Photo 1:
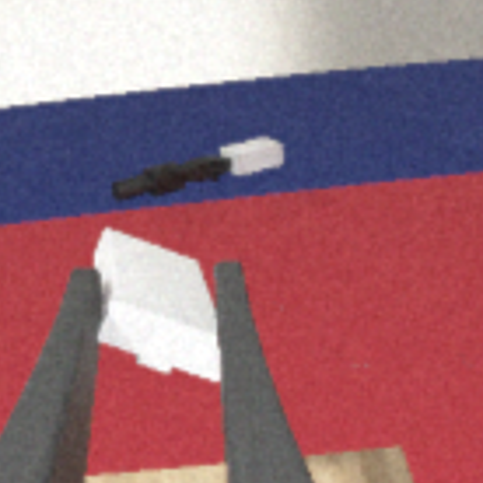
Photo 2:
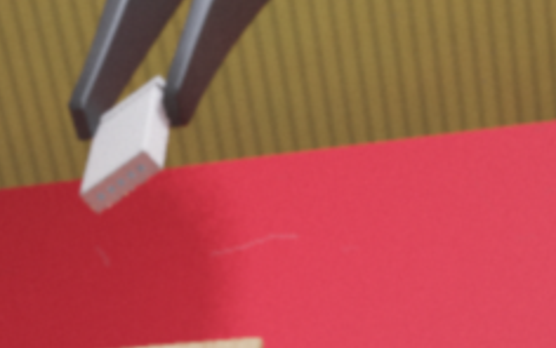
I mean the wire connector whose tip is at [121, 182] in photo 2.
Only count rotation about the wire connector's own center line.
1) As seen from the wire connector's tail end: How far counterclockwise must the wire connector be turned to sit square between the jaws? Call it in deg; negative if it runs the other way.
26
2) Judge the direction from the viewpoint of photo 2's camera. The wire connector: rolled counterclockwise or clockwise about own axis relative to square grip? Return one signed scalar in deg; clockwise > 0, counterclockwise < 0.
-26
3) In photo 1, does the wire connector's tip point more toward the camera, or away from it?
Away
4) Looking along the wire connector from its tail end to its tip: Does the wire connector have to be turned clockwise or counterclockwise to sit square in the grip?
Counterclockwise
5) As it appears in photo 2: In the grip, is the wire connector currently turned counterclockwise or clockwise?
Counterclockwise
